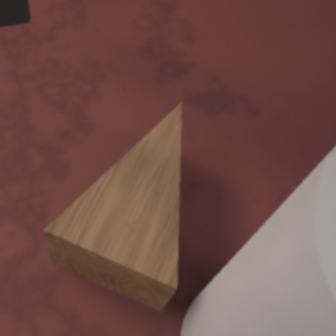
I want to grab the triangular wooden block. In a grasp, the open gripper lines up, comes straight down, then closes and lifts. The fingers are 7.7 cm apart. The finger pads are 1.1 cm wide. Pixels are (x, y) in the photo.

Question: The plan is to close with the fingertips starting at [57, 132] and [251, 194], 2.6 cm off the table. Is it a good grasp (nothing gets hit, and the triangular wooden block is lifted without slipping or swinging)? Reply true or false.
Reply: true
